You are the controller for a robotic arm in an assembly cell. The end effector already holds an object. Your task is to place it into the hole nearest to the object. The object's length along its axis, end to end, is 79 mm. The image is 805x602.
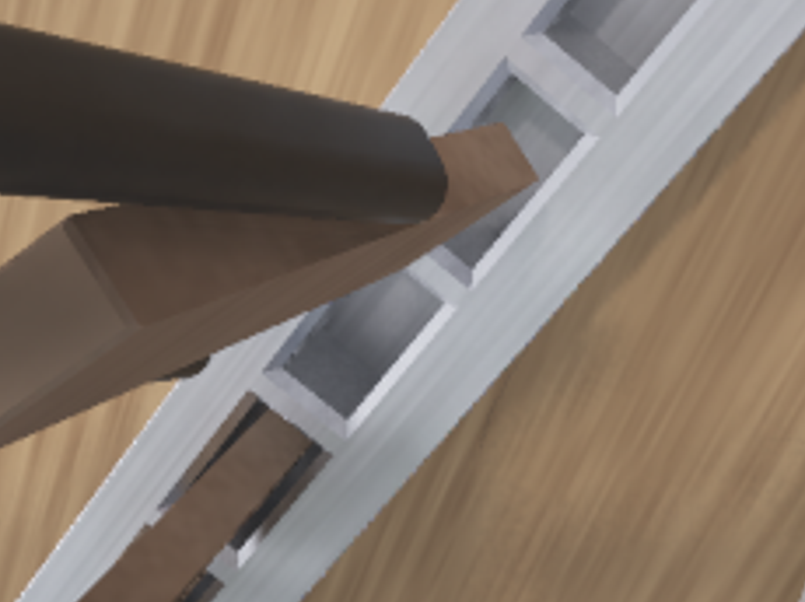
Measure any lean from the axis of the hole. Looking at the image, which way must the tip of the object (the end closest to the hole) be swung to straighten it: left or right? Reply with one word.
left
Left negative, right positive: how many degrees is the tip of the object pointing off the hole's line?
3°
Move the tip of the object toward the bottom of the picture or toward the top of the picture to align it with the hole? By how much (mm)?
Down, 1 mm
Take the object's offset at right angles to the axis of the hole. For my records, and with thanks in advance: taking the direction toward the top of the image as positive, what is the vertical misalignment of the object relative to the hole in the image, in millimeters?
+1 mm
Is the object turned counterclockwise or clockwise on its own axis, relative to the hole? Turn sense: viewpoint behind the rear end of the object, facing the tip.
Clockwise
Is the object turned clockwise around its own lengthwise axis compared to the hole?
Yes
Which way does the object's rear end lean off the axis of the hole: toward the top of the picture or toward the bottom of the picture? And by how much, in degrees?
Up, 10 degrees
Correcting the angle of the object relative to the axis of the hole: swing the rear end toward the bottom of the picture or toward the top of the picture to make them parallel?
Down
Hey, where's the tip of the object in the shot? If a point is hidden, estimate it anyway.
(454, 196)
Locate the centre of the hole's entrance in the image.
(487, 178)
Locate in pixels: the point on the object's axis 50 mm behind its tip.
(233, 272)
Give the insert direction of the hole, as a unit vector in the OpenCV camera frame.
[0.19, -0.35, 0.92]
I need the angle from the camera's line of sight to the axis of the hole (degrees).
24 degrees
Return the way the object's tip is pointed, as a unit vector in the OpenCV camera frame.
[0.24, -0.18, 0.95]
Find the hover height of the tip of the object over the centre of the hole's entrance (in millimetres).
12 mm
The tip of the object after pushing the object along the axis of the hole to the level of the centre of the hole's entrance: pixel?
(483, 169)
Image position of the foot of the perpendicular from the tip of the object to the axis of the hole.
(459, 206)
